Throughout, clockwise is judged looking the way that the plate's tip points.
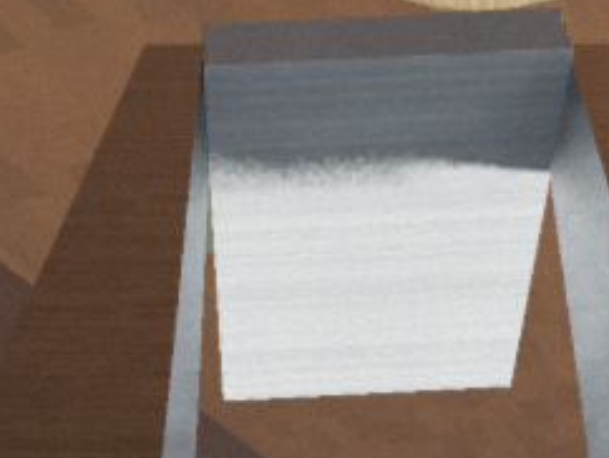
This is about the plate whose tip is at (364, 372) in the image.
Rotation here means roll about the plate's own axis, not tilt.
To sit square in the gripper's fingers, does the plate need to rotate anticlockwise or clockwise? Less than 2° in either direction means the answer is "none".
Clockwise
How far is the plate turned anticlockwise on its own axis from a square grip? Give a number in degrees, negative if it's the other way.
4
